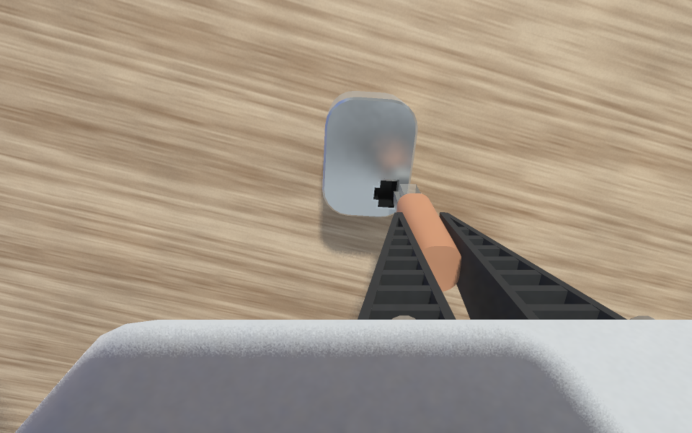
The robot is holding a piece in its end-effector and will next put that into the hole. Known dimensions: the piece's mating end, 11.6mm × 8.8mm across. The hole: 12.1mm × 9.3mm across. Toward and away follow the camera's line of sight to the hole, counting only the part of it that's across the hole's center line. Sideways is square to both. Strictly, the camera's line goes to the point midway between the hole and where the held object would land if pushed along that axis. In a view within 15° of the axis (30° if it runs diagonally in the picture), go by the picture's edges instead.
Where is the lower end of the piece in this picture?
(406, 197)
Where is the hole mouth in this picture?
(387, 194)
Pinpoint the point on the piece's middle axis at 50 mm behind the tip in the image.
(432, 258)
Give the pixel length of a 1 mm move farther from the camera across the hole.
2.2
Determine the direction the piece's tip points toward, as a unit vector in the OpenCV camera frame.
[0.00, -0.40, 0.92]
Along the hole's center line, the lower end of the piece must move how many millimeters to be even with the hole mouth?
4.2 mm
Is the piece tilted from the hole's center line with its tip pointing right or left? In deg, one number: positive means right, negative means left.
0.0
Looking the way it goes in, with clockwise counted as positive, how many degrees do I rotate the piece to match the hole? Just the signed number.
+3.8
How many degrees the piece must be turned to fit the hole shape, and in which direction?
3.8° clockwise
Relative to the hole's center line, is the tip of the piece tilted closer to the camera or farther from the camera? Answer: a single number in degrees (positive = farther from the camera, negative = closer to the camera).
0.0
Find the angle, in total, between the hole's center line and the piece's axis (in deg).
0.0°
